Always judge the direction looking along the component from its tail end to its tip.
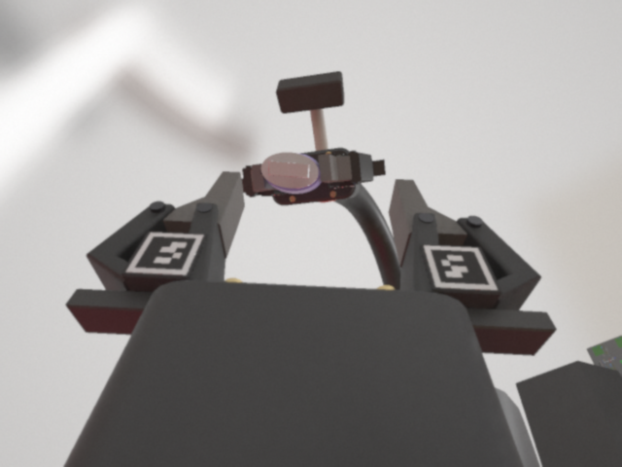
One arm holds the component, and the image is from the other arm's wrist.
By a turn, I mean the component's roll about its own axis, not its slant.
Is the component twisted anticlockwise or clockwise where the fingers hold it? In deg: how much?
12° anticlockwise
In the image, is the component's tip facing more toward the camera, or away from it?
toward
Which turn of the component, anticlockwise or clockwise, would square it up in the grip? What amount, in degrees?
12° clockwise
